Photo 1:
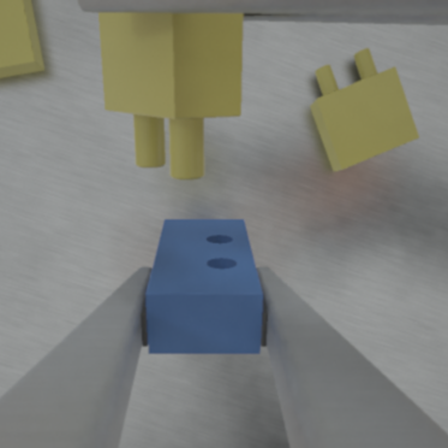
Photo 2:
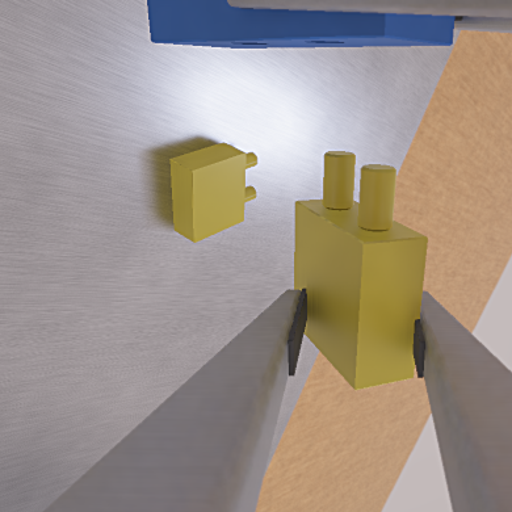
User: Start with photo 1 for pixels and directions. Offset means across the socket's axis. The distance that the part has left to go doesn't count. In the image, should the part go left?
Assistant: No
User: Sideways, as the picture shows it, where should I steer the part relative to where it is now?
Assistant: Further right
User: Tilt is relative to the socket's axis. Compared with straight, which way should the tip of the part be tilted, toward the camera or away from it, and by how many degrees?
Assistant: Away from the camera, 2°
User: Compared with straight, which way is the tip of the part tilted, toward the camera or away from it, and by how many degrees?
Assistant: Toward the camera, 2°
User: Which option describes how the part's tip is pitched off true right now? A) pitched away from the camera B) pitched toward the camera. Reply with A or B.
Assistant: B
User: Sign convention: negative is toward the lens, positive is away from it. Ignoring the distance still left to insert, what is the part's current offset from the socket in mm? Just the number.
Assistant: -11
